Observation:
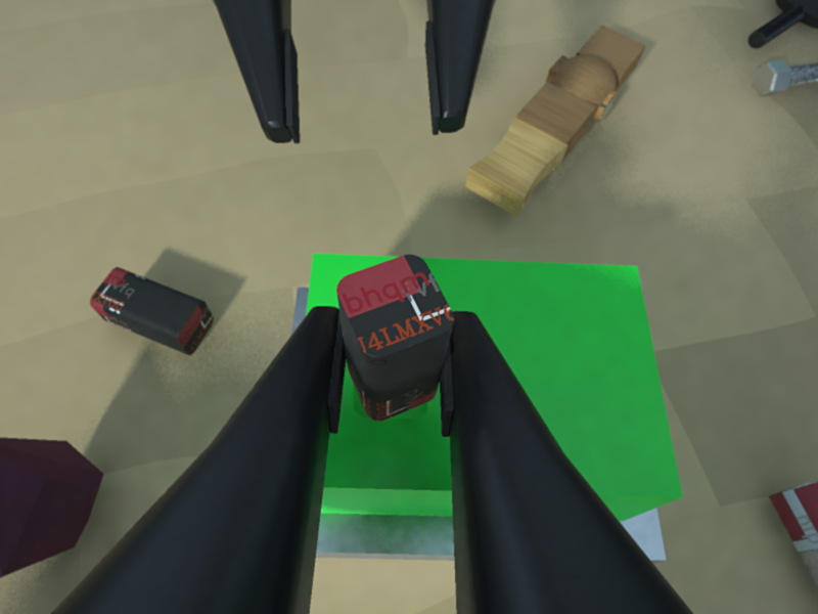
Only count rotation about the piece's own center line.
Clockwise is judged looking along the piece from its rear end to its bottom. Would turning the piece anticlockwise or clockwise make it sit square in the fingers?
Clockwise
